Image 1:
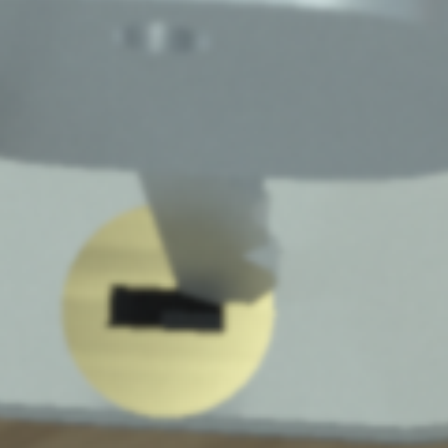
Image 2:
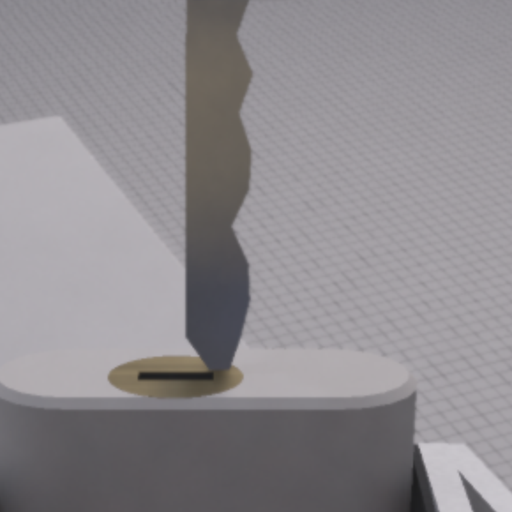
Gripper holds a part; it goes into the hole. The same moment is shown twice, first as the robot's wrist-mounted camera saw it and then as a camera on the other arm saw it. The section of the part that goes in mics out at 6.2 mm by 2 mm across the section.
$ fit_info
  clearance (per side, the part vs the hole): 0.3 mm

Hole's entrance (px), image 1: (167, 309)
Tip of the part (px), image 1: (236, 287)
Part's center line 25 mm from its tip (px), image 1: (209, 181)
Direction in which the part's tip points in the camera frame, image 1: [0.04, 0.30, 0.95]
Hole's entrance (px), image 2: (175, 376)
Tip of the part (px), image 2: (219, 368)
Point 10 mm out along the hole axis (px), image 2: (174, 267)
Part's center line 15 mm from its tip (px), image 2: (220, 200)
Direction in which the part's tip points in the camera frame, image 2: [0.00, 0.98, 0.19]
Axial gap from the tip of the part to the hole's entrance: 0.3 mm
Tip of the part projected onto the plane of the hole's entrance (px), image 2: (219, 371)
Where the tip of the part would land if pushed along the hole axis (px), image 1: (237, 288)
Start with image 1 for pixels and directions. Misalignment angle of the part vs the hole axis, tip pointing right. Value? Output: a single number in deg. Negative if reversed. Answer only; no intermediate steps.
-1
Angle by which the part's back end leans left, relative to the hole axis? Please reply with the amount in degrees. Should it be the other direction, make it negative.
-1
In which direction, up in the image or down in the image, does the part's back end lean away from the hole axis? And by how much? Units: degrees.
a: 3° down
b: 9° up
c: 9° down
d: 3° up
b
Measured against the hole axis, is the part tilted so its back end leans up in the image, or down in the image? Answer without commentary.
Up
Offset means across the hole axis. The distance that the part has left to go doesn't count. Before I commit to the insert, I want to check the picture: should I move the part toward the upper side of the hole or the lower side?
Move it toward the lower side in the picture.
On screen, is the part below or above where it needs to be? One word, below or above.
above
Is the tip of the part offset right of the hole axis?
Yes
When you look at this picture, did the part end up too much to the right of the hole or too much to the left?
right
